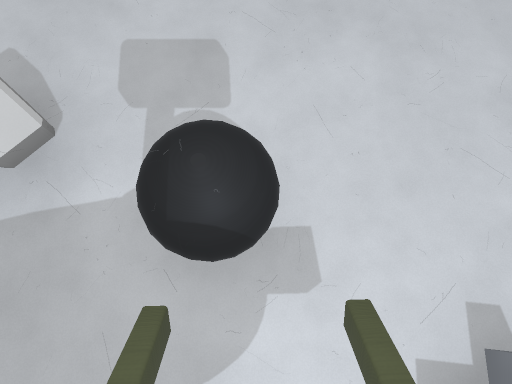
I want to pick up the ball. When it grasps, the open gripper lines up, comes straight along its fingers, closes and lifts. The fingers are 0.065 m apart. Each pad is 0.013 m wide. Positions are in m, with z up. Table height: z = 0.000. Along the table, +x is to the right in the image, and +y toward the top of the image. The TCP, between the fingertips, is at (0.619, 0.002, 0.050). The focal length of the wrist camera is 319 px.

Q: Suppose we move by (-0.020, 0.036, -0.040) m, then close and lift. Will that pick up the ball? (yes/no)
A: no

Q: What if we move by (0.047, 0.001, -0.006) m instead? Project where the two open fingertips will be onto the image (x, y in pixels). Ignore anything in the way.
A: (294, 315) and (460, 310)

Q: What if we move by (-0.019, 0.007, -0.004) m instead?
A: (126, 299) and (291, 294)

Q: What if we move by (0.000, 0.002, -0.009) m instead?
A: (176, 311) and (337, 305)

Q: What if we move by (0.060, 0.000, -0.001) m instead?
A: (331, 317) and (503, 312)

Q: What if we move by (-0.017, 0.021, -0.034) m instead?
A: (158, 270) and (288, 266)

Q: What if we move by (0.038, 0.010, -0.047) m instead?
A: (266, 295) and (391, 291)
